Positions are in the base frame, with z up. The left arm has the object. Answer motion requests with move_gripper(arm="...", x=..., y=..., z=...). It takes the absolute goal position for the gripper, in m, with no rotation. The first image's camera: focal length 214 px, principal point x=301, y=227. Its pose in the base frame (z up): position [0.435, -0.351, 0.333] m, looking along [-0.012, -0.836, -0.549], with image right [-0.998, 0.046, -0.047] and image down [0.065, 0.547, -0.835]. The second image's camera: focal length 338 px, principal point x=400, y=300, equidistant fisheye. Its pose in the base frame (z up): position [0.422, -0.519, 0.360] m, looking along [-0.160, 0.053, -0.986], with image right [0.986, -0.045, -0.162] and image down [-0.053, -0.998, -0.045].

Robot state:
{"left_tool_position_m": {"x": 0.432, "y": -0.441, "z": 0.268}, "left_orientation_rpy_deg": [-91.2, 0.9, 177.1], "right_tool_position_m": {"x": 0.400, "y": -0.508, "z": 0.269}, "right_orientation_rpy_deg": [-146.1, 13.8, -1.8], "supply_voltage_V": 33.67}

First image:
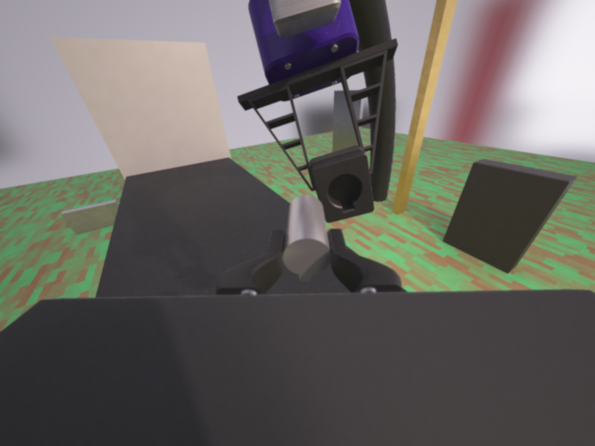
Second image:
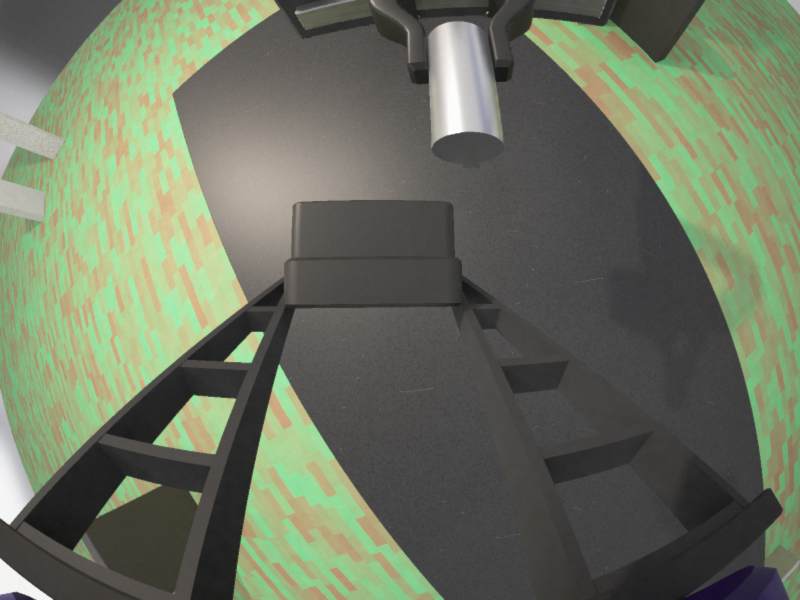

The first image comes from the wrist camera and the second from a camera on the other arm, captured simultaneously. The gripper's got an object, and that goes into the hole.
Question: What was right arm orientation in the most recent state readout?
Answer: [-146.1, 13.8, -1.8]
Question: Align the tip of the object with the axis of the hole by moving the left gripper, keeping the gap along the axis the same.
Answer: move_gripper(arm="left", x=0.404, y=-0.440, z=0.270)
